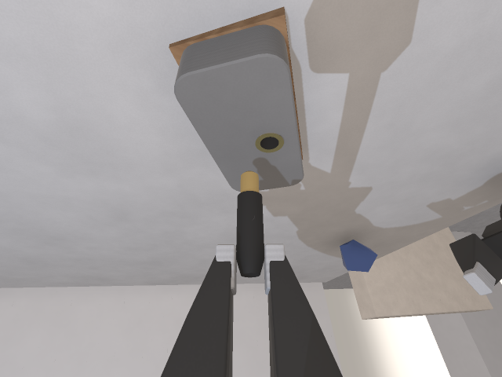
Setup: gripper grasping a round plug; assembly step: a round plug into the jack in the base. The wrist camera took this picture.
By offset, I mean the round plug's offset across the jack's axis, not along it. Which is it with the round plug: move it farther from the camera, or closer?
Move it closer to the camera, 5 mm.
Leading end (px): (249, 174)
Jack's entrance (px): (269, 143)
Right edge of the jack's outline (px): (278, 142)
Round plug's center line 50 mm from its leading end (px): (250, 269)
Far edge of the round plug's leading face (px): (249, 178)
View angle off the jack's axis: 48.2°
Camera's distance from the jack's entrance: 14.0 cm
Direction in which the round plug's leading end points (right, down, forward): [-0.01, -0.85, 0.53]
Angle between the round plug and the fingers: 0.0°
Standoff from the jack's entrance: 17 mm
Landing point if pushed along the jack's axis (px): (249, 150)
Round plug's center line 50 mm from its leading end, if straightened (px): (250, 269)
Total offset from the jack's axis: 13 mm
